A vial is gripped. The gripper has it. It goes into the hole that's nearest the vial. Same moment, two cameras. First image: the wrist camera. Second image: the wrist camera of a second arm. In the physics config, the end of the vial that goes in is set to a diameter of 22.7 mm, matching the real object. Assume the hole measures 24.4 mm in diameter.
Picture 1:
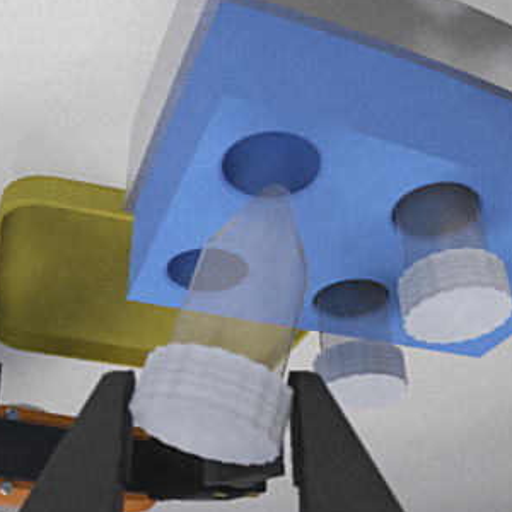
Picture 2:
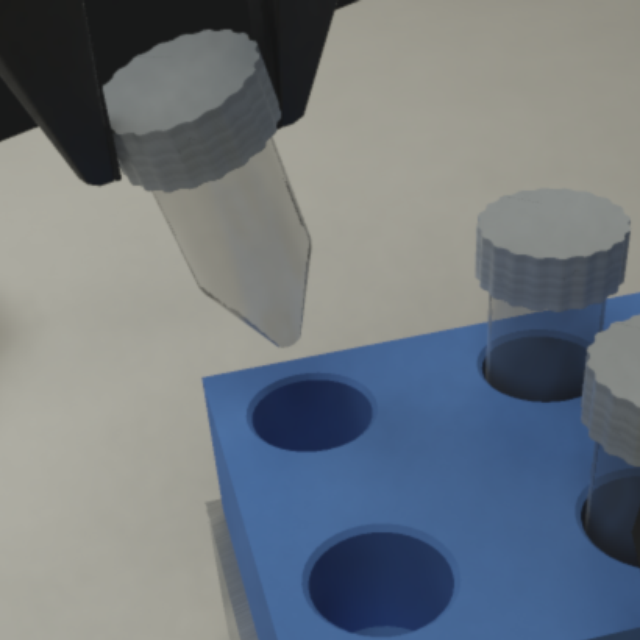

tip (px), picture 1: [277, 192]
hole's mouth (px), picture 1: [271, 169]
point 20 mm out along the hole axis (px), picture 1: [276, 235]
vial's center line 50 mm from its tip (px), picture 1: [215, 396]
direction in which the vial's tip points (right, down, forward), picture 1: [0.27, -0.82, 0.50]
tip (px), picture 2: [287, 337]
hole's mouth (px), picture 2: [311, 410]
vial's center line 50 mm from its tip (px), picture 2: [193, 122]
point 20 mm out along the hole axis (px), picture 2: [304, 325]
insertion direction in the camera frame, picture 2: [0.08, 0.77, 0.64]
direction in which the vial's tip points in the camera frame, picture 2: [0.30, 0.62, 0.72]
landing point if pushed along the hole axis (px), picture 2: [292, 393]
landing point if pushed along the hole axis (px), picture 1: [274, 148]
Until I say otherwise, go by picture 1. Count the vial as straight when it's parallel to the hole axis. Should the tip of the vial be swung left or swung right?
It should be swung left.
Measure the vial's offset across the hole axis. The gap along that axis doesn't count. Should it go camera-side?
No.
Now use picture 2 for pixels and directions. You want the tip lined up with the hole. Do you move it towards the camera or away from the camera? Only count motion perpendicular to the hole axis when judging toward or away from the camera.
towards
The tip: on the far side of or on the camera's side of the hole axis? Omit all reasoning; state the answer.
far side
